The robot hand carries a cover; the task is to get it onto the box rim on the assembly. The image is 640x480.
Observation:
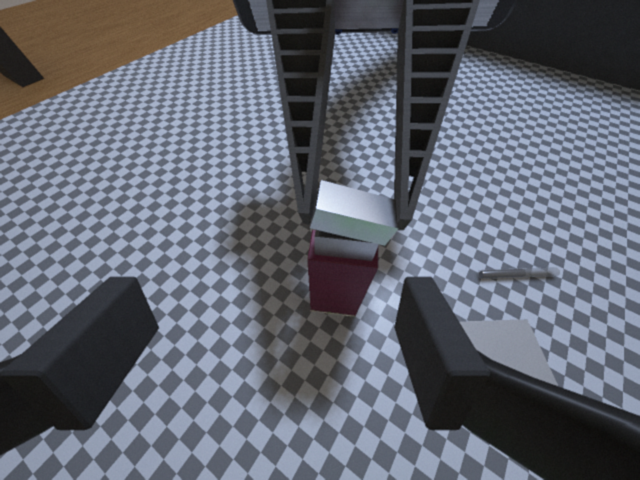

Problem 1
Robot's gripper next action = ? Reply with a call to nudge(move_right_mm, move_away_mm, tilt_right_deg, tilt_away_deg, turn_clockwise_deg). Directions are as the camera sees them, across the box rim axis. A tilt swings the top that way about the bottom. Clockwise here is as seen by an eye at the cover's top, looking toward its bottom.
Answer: nudge(-0.1, 2.2, -12, -5, 0)

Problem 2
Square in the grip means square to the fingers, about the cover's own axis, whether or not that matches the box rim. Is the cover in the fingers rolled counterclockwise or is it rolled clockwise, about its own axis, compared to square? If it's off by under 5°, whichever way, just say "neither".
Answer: neither

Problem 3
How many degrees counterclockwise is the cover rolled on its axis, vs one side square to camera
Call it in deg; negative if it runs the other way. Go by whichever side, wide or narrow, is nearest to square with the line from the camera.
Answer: +18

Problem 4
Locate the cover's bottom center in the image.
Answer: (348, 223)

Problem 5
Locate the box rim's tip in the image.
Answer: (347, 229)

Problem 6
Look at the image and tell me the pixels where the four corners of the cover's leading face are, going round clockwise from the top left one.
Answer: (314, 201), (383, 218), (384, 245), (309, 228)

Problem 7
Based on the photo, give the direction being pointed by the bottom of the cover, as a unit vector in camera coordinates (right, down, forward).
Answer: [-0.23, 0.55, 0.81]

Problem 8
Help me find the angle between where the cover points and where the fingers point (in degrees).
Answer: 69°

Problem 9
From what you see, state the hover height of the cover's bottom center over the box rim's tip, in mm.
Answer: 8.2 mm

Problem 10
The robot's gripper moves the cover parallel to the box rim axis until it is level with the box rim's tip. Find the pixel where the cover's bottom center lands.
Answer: (346, 232)

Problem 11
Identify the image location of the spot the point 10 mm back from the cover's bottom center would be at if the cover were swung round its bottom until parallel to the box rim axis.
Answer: (351, 209)
